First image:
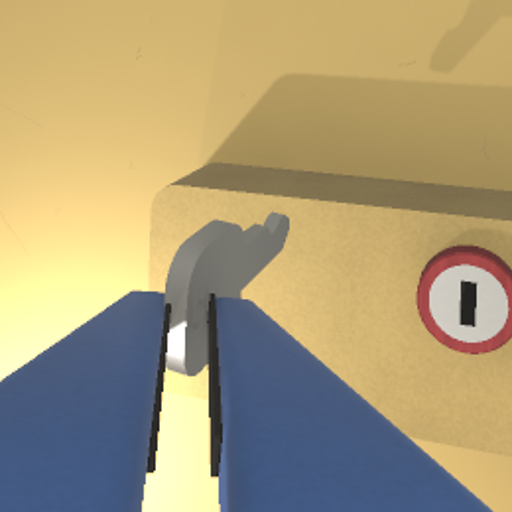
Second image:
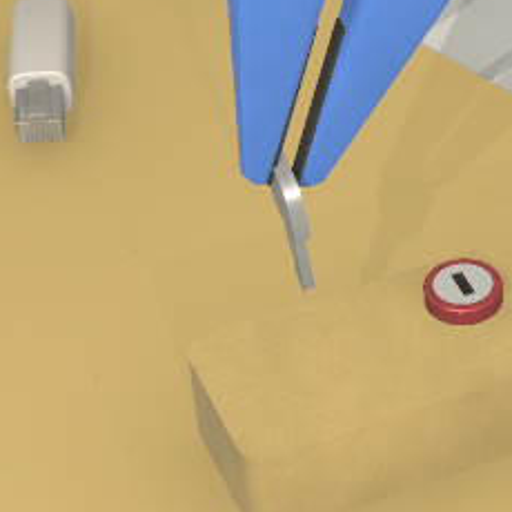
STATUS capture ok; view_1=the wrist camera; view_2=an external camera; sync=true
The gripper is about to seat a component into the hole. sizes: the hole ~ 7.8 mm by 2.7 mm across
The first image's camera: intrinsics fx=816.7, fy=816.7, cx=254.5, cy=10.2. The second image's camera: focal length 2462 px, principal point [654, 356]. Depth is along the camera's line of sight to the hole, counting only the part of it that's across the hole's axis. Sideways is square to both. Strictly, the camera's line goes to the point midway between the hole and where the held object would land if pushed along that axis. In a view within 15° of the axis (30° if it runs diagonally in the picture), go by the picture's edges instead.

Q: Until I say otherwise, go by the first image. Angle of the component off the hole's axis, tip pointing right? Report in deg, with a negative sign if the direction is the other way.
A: 4

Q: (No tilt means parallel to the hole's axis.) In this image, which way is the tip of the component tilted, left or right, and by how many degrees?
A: Right, 4 degrees

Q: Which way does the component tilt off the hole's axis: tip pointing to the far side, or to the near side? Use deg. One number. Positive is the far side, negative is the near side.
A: -7

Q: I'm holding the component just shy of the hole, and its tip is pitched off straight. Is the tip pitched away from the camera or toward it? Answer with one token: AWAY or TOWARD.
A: TOWARD

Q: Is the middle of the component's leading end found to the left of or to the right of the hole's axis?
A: left

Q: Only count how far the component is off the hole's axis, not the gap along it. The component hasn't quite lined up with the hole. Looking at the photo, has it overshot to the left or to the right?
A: It has overshot to the left.
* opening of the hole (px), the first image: [468, 303]
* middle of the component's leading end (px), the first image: [283, 223]
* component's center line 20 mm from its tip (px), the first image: [237, 264]
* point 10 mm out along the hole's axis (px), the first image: [465, 325]
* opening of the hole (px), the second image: [462, 283]
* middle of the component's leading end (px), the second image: [306, 285]
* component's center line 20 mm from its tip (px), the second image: [293, 227]
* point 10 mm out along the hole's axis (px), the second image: [461, 250]
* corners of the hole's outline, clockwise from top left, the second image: [450, 275], [461, 271], [475, 292], [464, 296]
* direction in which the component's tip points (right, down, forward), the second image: [0.03, 0.62, 0.79]
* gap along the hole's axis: 3.3 mm
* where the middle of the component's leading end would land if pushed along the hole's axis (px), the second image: [308, 296]
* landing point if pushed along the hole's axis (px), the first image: [287, 218]

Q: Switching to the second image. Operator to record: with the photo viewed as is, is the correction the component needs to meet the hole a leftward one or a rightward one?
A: Rightward

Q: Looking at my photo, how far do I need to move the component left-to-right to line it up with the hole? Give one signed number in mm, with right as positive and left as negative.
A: +34.9 mm
